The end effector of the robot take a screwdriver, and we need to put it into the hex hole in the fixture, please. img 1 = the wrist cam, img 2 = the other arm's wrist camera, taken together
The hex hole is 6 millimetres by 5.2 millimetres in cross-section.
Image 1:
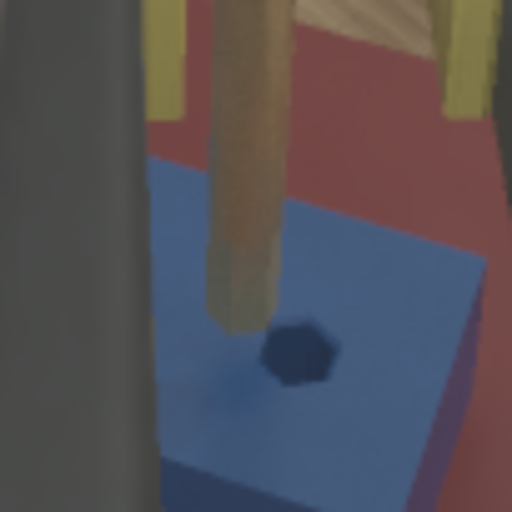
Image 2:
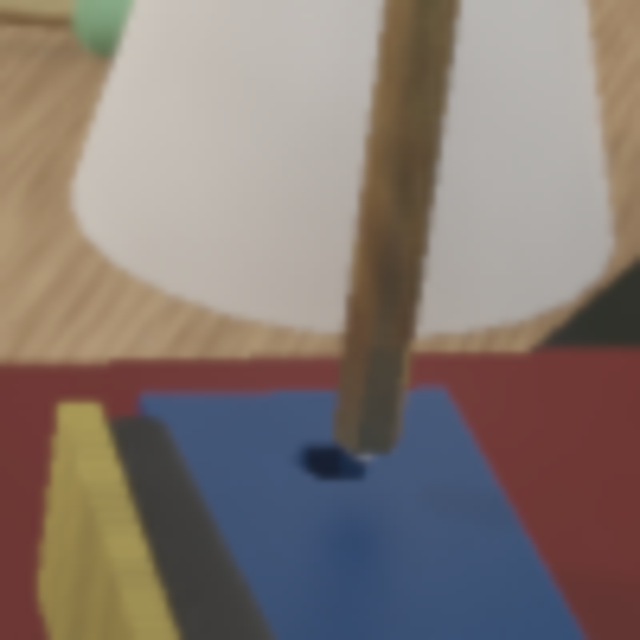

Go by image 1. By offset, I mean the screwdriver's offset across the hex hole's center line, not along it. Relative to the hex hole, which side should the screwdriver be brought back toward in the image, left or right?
Right
